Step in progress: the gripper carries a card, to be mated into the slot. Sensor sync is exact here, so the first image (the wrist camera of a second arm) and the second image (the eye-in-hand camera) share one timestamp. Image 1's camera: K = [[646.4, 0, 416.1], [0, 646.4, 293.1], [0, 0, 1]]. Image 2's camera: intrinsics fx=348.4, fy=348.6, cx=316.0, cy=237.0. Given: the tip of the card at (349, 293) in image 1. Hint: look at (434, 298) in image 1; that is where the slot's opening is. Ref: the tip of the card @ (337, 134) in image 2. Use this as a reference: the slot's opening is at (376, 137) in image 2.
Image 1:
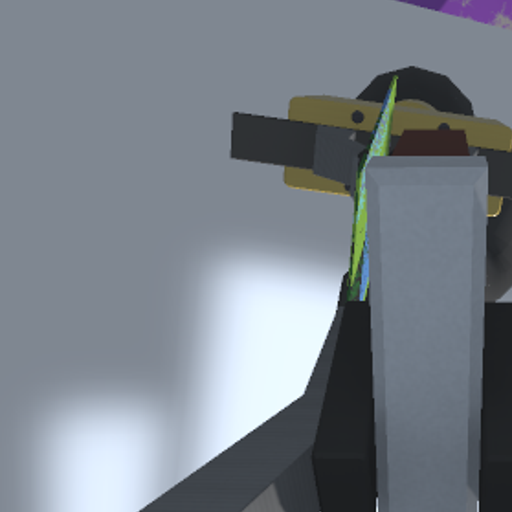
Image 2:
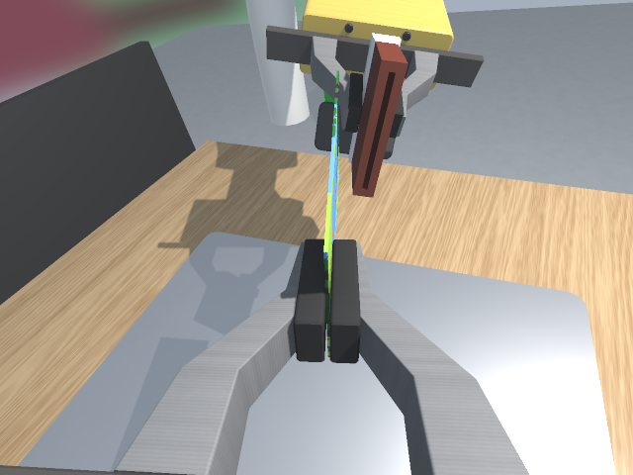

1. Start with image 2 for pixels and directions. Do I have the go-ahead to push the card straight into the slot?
Not yet. Swing the card's rear end 9 degrees towards the camera, pivoting on its tip. Turn it 8 degrees clockwise, as seen from its rear end. Move the card 16.8 mm right and 7.3 mm away from the camera. Then push it straight in.
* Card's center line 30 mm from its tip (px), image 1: (366, 233)
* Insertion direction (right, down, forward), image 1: [-0.05, 0.36, -0.93]
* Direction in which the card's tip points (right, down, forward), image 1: [-0.05, 0.50, -0.86]
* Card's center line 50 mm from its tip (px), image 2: (333, 218)
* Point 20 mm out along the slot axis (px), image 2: (380, 158)
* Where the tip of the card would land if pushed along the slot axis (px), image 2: (338, 126)
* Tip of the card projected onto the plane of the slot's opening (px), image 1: (342, 311)
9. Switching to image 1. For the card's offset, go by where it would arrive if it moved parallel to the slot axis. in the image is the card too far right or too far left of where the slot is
too far left
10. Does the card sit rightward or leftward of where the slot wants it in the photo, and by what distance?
Leftward, 17.0 mm
